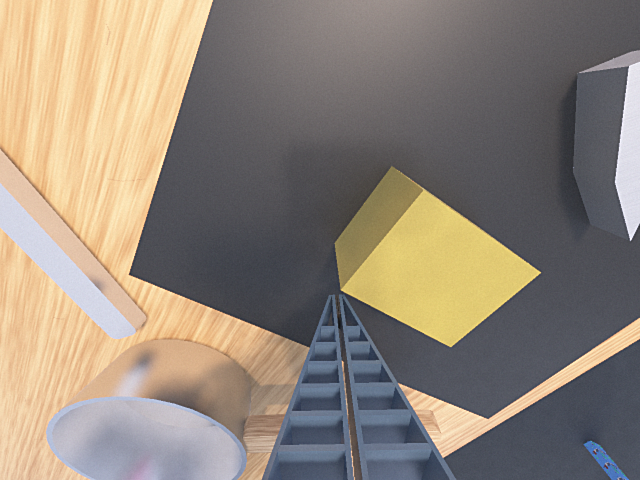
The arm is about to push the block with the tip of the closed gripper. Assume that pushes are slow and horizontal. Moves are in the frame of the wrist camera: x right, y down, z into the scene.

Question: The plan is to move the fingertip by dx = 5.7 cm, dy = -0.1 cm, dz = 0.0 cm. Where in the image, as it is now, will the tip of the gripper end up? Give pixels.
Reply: (435, 300)

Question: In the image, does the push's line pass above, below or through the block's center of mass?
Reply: Below it

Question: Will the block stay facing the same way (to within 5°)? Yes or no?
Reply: No
